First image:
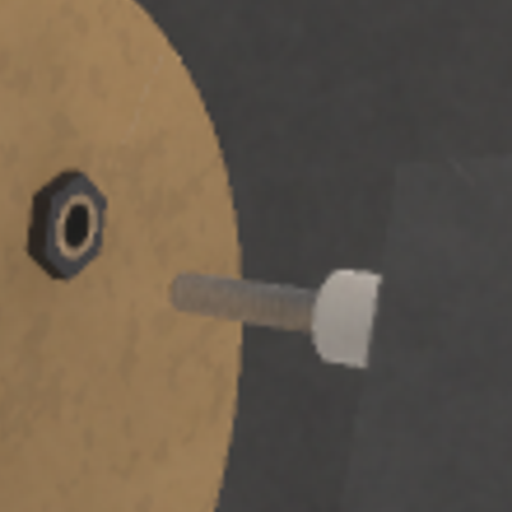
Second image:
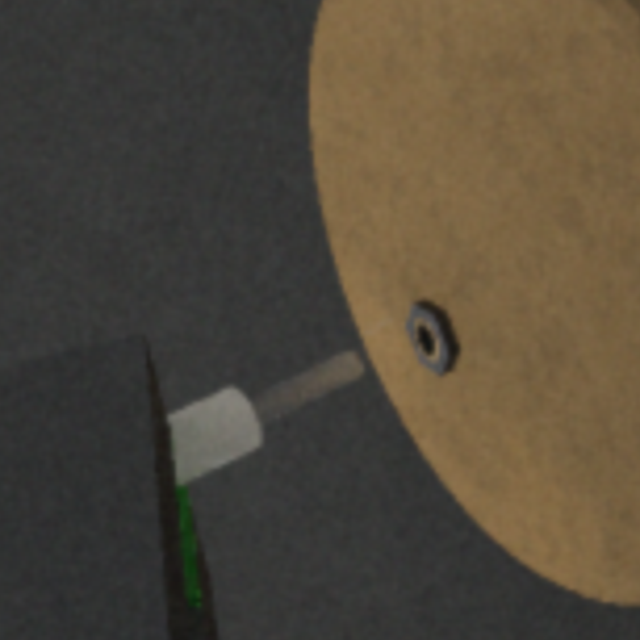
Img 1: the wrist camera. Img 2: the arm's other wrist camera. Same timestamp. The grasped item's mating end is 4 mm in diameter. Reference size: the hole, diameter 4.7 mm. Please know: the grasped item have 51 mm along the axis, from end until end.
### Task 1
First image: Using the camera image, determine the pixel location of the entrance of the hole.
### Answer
(76, 226)
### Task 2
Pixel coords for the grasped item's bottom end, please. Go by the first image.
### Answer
(177, 290)
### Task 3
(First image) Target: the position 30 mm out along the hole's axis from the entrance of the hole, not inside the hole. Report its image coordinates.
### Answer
(343, 268)
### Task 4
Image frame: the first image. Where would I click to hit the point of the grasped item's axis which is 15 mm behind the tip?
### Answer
(309, 311)
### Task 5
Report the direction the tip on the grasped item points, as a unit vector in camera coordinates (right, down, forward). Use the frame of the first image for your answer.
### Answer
[-0.91, -0.10, 0.41]
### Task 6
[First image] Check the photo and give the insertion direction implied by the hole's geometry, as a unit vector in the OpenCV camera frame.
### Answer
[-0.93, -0.12, 0.35]
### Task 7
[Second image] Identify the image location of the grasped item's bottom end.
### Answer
(357, 362)
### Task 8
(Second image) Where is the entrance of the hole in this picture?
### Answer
(426, 340)
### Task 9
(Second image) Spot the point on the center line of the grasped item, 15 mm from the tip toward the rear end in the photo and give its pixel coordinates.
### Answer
(263, 407)
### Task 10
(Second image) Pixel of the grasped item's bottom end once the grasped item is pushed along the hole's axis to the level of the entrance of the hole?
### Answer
(438, 329)
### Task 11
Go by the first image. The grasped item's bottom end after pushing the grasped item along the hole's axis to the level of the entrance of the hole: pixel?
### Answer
(61, 271)
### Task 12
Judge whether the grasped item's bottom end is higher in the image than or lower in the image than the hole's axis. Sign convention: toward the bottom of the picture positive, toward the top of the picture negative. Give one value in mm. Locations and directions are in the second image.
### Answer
-0.7
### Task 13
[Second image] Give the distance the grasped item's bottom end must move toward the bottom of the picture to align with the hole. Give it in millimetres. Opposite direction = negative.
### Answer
0.7
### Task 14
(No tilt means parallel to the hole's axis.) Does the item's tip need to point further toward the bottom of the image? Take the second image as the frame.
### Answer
Yes
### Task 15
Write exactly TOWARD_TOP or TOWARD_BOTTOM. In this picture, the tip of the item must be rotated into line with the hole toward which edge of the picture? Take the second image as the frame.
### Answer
TOWARD_BOTTOM
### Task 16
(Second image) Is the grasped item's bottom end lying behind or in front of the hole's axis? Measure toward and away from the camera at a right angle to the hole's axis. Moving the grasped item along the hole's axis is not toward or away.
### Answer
in front
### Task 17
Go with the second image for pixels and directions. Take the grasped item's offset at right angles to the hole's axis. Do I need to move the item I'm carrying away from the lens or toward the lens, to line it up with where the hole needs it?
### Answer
I need to move it away from the lens.
